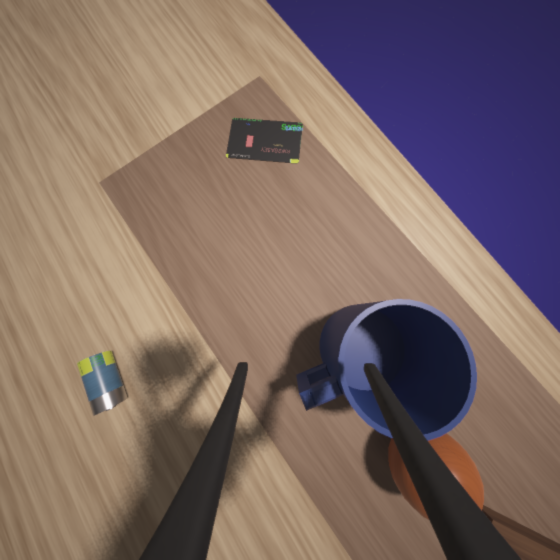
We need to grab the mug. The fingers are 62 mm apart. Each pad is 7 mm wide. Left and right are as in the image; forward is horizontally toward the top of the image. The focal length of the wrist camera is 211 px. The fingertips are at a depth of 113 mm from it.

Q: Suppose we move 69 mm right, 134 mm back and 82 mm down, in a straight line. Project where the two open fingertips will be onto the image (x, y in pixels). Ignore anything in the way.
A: (346, 513) and (423, 515)

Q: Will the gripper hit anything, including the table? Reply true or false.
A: true

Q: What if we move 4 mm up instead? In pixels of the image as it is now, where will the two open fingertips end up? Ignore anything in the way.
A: (247, 367) and (366, 368)

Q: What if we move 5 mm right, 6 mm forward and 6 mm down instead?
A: (259, 352) and (368, 353)

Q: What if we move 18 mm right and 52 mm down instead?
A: (282, 349) and (362, 350)

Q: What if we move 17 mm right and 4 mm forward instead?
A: (279, 357) and (396, 358)

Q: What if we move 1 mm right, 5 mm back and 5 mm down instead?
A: (250, 372) and (362, 373)

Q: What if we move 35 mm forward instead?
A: (249, 301) and (359, 301)

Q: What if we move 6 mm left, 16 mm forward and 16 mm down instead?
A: (243, 332) and (343, 333)

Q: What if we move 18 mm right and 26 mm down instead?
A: (282, 356) and (377, 357)
